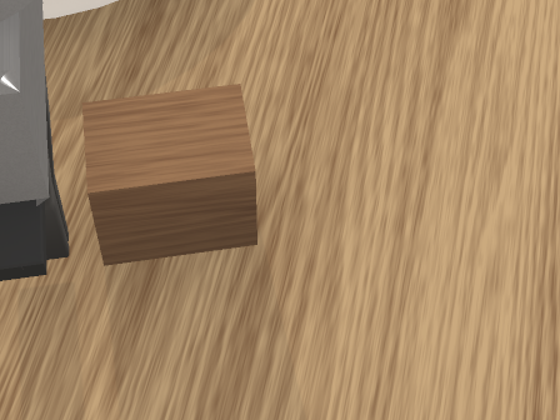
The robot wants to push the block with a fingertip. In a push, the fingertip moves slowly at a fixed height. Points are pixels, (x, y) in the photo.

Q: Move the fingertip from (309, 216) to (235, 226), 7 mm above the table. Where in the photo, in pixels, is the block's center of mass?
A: (171, 175)

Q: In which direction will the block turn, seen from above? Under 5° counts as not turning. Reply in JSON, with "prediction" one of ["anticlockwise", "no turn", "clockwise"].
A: {"prediction": "clockwise"}
